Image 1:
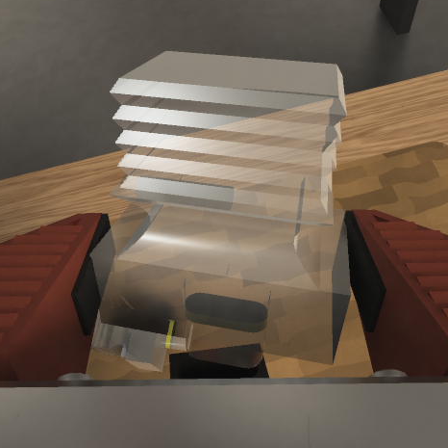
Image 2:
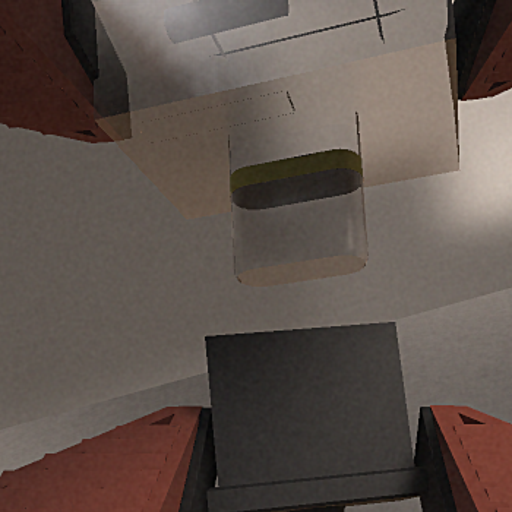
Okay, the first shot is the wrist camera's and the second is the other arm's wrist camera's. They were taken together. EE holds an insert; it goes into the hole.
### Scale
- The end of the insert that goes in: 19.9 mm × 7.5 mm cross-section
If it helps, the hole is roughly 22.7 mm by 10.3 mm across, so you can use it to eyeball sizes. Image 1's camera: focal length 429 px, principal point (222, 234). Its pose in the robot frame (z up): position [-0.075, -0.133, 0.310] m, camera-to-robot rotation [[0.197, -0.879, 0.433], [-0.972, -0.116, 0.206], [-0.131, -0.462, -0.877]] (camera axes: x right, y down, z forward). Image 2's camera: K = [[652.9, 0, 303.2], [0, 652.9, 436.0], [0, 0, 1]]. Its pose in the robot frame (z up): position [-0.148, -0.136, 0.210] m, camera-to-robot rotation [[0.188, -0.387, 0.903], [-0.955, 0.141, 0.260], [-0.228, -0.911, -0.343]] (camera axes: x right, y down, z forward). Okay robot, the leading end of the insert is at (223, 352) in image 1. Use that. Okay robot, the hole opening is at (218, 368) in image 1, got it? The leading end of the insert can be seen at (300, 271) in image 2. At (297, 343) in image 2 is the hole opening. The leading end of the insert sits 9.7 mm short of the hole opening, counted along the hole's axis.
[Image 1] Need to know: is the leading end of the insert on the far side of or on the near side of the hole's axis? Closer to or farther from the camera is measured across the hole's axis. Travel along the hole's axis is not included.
near side

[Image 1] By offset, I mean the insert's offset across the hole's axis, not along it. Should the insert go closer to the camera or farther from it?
Farther

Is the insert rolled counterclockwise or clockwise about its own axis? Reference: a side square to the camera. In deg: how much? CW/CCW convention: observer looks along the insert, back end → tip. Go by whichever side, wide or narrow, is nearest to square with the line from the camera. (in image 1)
9.3° clockwise

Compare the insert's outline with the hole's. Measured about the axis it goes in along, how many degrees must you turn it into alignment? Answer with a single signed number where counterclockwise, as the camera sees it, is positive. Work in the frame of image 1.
+19.7 degrees

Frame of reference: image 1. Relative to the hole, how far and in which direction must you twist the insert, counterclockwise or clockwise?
Twist it 19.7° counterclockwise.

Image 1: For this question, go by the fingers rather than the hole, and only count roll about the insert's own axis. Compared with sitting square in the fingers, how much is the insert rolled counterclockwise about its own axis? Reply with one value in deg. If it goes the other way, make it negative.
-12.0

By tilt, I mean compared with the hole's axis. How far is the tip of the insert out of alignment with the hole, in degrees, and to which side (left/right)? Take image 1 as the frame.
3.1 degrees, left

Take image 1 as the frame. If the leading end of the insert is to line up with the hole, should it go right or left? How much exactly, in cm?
0.16 cm left

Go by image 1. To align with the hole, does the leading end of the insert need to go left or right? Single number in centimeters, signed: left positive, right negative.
+0.16

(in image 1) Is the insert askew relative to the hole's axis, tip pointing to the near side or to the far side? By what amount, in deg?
0.5° to the near side
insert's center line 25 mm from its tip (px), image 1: (227, 276)
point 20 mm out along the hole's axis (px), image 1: (216, 315)
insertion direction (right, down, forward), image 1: [0.02, 0.83, 0.56]
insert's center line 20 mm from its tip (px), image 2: (293, 144)
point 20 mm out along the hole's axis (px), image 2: (283, 215)
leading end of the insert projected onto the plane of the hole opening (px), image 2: (307, 336)
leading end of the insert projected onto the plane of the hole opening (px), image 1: (224, 377)
